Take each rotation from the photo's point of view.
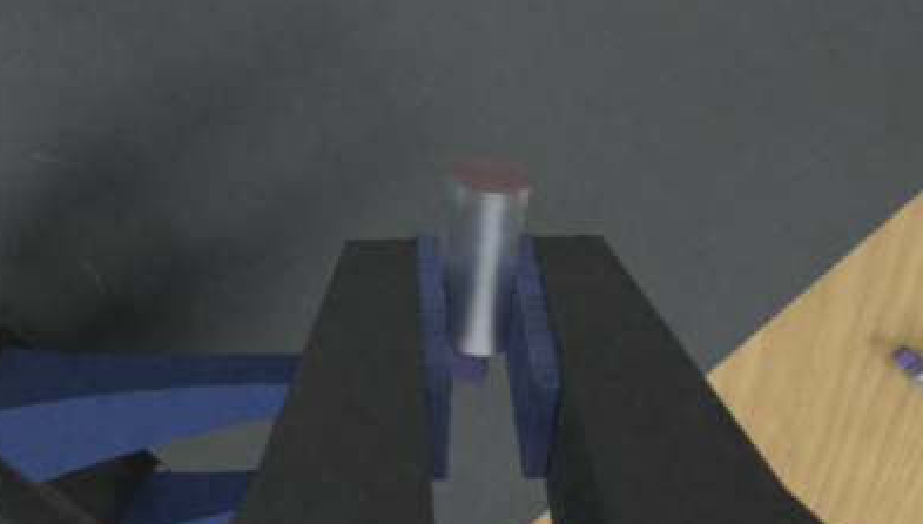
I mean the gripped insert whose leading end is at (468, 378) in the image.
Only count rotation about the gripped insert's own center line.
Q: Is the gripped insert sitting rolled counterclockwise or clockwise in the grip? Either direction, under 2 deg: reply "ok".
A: clockwise
